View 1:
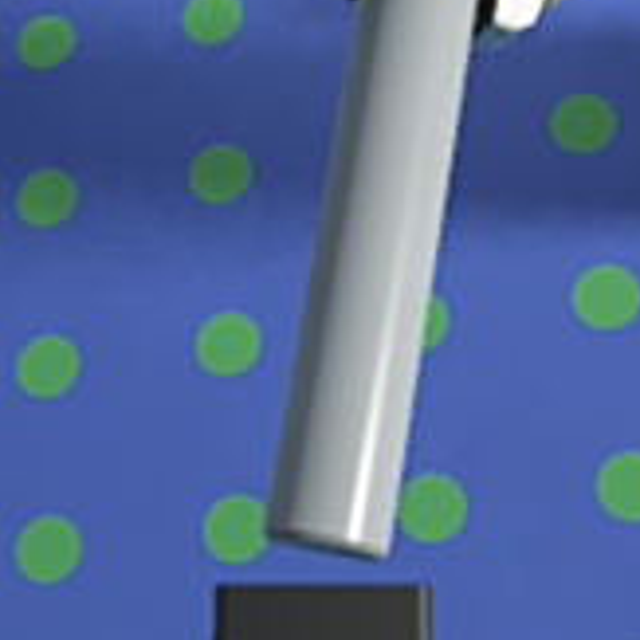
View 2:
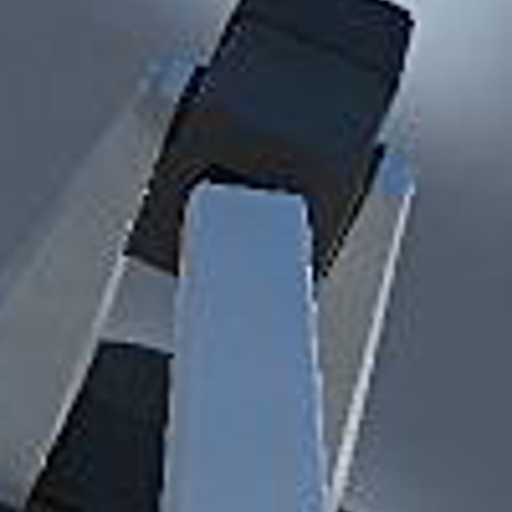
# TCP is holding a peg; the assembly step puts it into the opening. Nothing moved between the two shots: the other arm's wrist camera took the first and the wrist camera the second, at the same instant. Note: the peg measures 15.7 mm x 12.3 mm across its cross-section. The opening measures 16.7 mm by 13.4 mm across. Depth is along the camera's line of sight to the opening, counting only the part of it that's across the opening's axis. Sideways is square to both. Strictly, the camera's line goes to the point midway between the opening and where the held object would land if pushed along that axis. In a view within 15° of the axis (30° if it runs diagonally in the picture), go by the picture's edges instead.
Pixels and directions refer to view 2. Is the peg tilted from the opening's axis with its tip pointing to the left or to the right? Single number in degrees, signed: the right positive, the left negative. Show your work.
Tip at (245, 217)
50 mm back along its center line: (244, 434)
If it were straight, that would be at (169, 405)
The difference has a component of 81.1 px to the right
At about 9.96 px/mm, that's 81.1 / 9.96 = 8.1 mm
Its rear end leans asin(8.1 / 50) = 9° that way, so its tip points to the left
=> -9
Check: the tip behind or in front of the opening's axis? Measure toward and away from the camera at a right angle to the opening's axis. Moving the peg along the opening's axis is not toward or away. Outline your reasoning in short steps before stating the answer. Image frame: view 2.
View 2: tip at (245, 217), opening at (245, 215)
View 1: tip at (323, 549), opening at (323, 592)
Let g be the gap along the axis, d the offset away from view 2's camera, and s the offset to the right in view 2
s ≈ 0.1 mm
In view 2 it looks 0.2 mm out along the axis: 0.4 g + 0.92 d = 0.2
In view 1 it looks 5.2 mm out along the axis: 1.0 g + 0.1 d = 5.2
Solving: g = 5.4 mm, d = -2.1 mm
=> In front
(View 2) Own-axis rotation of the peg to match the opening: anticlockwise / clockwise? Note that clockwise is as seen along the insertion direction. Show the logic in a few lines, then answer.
Across its tip, its midline runs from (191, 210) to (299, 225)
Matched to the opening, that would run from (194, 199) to (296, 236)
So it's rolled about 14° anticlockwise
=> Clockwise
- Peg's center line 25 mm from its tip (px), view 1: (357, 355)
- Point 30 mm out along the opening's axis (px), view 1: (324, 351)
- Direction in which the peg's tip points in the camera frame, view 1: [-0.16, 0.95, -0.25]
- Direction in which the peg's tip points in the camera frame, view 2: [0.00, -0.30, 0.95]
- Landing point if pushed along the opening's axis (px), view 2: (252, 201)
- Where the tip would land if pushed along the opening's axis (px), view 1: (323, 594)
